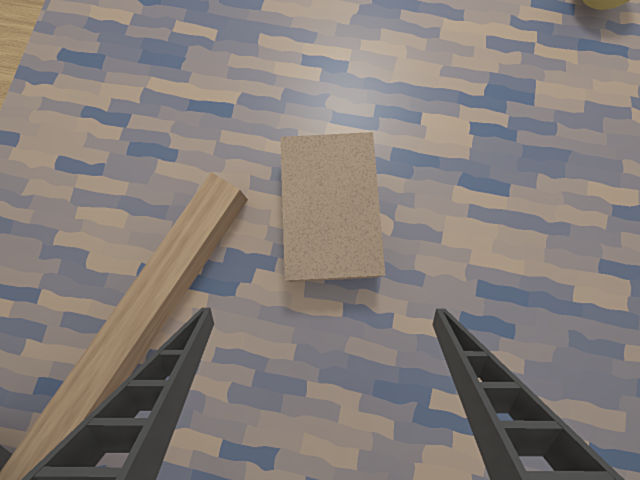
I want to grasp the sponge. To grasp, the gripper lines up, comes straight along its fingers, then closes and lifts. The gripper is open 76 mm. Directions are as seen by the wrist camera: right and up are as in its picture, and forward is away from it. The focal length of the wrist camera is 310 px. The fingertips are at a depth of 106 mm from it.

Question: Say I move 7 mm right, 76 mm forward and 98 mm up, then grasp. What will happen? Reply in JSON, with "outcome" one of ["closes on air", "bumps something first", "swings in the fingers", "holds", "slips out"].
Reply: {"outcome": "closes on air"}

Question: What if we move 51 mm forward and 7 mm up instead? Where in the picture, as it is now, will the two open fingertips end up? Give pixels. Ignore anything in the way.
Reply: (247, 278) and (397, 278)

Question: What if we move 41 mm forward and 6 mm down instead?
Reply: (242, 307) and (402, 307)

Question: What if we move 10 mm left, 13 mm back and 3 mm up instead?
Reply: (162, 316) and (416, 317)

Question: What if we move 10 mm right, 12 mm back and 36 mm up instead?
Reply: (230, 208) and (482, 208)

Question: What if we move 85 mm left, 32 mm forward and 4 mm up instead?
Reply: (46, 289) and (216, 290)

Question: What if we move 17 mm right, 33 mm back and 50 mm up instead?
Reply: (235, 142) and (556, 141)

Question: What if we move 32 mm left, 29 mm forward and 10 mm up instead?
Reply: (162, 276) and (336, 276)

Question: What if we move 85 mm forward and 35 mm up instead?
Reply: (260, 226) and (383, 226)
